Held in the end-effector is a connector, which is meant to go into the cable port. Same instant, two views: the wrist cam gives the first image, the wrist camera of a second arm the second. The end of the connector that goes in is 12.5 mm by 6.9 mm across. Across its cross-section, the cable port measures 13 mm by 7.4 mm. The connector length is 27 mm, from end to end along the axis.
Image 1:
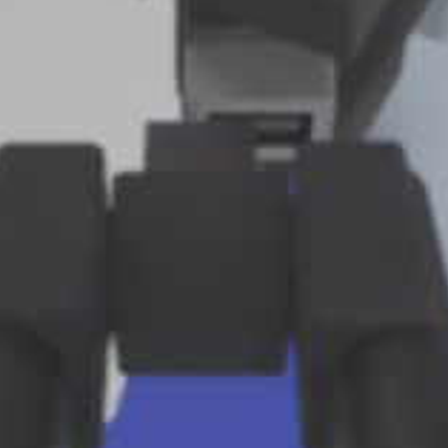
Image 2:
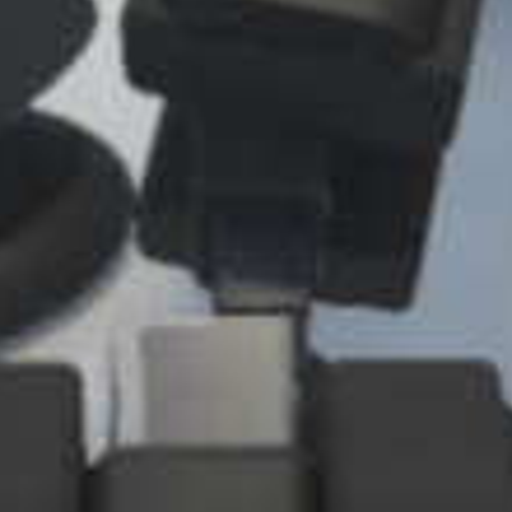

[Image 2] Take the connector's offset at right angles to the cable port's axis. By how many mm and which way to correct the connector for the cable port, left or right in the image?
4.2 mm left
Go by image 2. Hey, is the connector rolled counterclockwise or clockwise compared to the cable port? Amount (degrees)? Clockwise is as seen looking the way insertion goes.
0°
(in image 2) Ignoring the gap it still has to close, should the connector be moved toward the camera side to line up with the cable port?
Yes
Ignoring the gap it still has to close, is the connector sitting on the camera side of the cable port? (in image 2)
No
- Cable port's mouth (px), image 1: [259, 130]
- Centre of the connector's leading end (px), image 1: [199, 137]
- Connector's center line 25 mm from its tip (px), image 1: [201, 338]
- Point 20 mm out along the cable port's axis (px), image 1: [266, 279]
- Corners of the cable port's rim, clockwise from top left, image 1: [204, 111], [315, 110], [311, 148], [204, 148]
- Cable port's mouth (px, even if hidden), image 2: [201, 363]
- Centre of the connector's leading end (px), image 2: [261, 341]
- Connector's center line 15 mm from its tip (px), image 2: [257, 154]
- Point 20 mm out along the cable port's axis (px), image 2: [200, 101]
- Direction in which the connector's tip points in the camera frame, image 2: [0.01, 0.90, -0.44]
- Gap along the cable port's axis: 4.2 mm
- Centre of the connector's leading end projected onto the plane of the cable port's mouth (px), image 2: [262, 397]
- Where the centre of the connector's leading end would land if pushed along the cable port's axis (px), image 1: [199, 108]
